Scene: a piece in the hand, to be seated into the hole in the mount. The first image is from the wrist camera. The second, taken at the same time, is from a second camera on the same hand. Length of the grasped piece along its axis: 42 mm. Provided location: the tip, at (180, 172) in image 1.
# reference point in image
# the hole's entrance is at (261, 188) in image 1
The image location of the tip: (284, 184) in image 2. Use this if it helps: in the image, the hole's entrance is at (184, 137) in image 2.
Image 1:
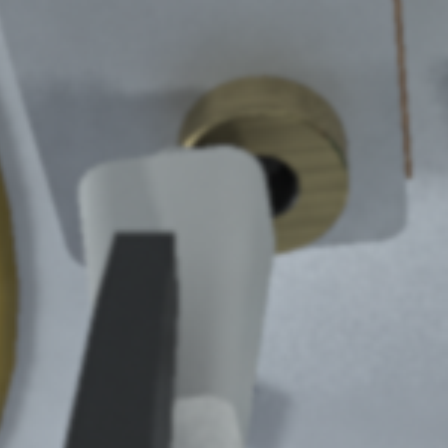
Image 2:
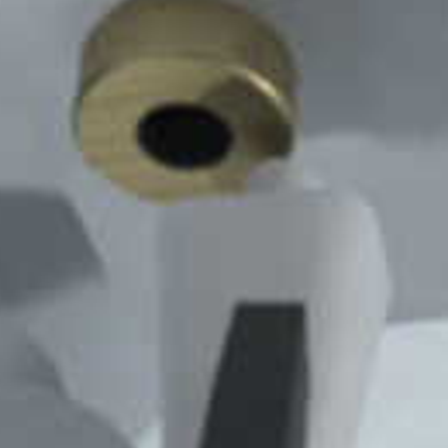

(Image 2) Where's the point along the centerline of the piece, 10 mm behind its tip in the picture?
(276, 263)
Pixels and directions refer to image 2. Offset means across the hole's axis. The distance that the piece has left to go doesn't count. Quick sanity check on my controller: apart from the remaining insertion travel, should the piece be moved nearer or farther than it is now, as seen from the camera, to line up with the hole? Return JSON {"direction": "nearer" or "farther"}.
{"direction": "nearer"}
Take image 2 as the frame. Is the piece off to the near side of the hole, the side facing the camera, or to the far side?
far
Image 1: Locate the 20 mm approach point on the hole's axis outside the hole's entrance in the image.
(258, 293)
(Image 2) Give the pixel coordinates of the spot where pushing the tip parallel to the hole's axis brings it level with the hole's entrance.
(285, 164)
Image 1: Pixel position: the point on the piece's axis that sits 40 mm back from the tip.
(175, 423)
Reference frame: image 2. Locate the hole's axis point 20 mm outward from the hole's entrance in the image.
(169, 304)
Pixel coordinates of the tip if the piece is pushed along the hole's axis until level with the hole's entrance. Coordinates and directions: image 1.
(181, 159)
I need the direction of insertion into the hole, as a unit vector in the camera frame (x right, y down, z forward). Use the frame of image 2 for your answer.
[-0.02, -0.84, 0.54]
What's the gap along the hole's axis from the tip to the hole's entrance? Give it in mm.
2.6 mm
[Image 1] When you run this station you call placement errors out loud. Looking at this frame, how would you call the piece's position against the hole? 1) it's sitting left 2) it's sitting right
1
